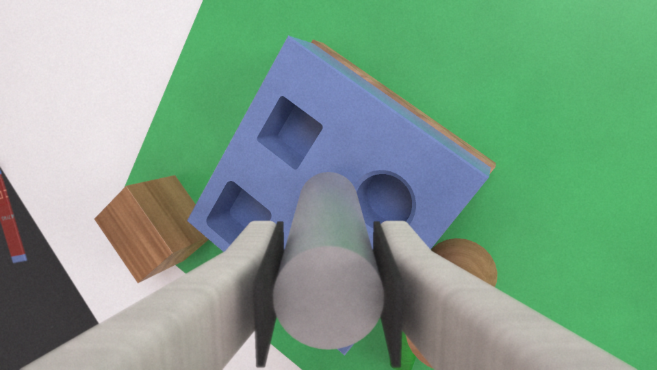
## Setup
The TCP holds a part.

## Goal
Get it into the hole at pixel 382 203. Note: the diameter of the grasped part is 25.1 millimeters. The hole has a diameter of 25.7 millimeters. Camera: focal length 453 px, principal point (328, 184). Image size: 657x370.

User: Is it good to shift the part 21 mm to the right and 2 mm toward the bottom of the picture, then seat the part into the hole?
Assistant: No. Tilt the part's rear end 21° to the left, pivoting on its leading end. Then make that move, and guide it straight in.
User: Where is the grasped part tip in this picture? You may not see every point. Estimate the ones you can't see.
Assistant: (328, 200)
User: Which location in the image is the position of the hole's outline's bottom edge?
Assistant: (381, 232)
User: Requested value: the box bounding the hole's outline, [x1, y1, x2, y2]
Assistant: [354, 174, 411, 232]
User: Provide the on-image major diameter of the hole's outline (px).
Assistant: 59
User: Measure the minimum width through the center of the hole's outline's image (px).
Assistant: 55
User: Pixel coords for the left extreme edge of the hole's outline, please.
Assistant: (353, 201)
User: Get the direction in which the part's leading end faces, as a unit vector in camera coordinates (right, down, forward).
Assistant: [0.00, -0.20, 0.98]
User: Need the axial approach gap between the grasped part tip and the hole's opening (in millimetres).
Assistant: 12
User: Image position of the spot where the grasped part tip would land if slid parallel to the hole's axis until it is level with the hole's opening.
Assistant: (337, 195)
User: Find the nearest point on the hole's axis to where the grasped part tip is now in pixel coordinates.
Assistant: (375, 209)
